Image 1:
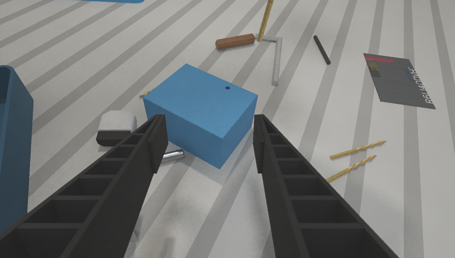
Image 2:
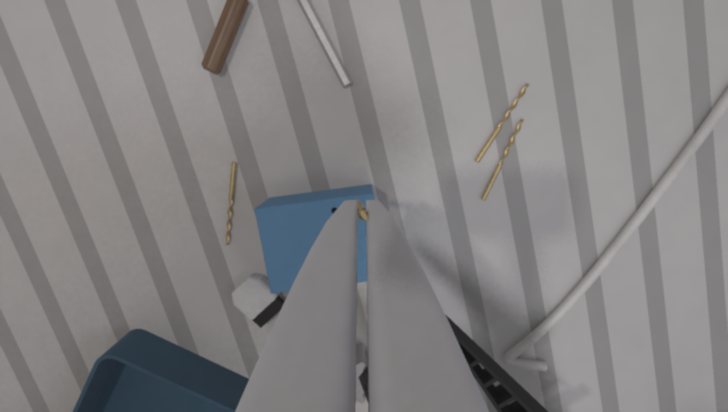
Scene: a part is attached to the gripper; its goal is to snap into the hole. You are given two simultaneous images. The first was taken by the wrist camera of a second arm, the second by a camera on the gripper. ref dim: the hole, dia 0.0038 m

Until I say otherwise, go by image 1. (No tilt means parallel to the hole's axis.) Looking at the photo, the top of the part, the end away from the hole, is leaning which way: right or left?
right

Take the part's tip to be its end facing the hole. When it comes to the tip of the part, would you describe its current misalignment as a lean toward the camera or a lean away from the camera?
Toward

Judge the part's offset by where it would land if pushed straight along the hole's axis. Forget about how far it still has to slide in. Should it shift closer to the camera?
Yes

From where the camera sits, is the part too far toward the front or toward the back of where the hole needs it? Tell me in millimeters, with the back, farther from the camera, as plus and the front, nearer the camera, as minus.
+3.3 mm

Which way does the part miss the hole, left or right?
right

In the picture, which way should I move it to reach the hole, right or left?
left
